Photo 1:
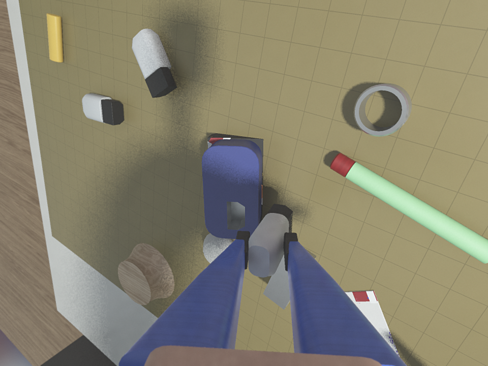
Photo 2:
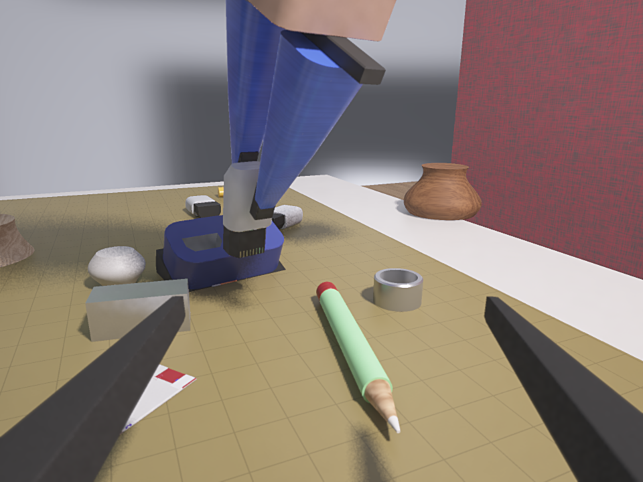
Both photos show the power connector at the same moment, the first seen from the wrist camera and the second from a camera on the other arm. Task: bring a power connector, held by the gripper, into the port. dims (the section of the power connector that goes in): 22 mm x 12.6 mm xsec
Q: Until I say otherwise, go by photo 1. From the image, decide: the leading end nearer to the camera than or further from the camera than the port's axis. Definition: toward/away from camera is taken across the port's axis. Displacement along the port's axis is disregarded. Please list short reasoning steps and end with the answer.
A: Photo 1: leading end at [282, 220], port at [236, 216]
Photo 2: leading end at [246, 250], port at [203, 242]
Let g be the gap along the axis, d the offset away from photo 1's camera, and s the offset to the right in photo 1
s ≈ 32.2 mm
In photo 1 it looks -8.6 mm out along the axis: 0.47 g + 0.87 d - 0.13 s = -8.6
In photo 2 it looks -2.0 mm out along the axis: 0.77 g - 0.15 d - 0.61 s = -2.0
Solving: g = 19.8 mm, d = -15.8 mm
So: Nearer
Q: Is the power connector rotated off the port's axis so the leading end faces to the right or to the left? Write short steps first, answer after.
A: Leading end at [282, 220]
30 mm back along its center line: [269, 243]
If it were straight, that would be at [281, 244]
The difference has a component of 11.7 px to the left
At about 1.79 px/mm, that's 11.7 / 1.79 = 6.5 mm
Its rear end leans asin(6.5 / 30) = 13° that way, so its leading end points to the right
So: Right
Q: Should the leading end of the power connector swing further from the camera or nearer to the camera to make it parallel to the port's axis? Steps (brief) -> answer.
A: If it were straight, the power connector would be seen about 27° from end-on
It's seen about 30° from end-on
Its rear end leans 30 - 27 = 3° further from the camera, so its leading end points nearer to the camera
So: Further
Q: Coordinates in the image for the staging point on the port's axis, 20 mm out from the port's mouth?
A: [230, 229]
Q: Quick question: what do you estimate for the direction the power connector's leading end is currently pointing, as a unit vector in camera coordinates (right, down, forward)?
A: [0.36, -0.33, 0.87]
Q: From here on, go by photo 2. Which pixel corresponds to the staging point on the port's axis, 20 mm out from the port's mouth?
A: [207, 215]
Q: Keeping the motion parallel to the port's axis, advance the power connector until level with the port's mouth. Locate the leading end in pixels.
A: [241, 276]
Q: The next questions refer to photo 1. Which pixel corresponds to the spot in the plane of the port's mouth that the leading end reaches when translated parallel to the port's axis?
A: [283, 207]
